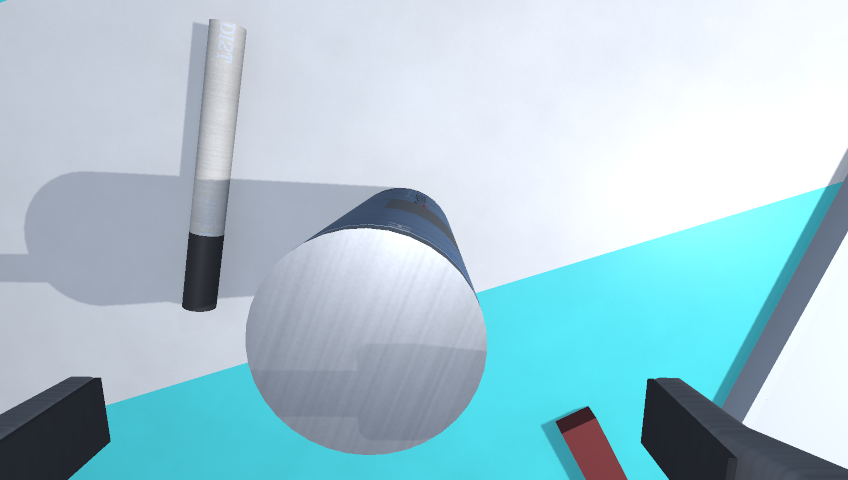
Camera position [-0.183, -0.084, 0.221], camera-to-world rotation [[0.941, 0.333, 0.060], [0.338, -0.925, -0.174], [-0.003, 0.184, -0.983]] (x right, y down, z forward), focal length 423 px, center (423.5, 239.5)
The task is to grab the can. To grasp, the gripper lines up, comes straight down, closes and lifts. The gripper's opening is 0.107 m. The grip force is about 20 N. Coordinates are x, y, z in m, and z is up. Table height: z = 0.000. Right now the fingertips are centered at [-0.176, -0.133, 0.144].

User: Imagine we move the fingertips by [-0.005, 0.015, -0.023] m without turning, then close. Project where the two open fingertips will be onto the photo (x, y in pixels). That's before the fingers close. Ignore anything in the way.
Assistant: [168, 297] and [602, 298]

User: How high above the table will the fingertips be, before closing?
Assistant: 0.121 m

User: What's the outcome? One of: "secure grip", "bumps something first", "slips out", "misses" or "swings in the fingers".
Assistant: secure grip

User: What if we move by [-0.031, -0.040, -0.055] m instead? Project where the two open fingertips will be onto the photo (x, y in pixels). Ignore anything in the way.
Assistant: [111, 387] and [426, 388]

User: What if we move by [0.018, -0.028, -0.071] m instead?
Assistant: [276, 378] and [558, 378]

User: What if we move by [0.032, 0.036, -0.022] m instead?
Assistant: [336, 270] and [781, 270]

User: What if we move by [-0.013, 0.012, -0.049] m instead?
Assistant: [189, 269] and [539, 270]
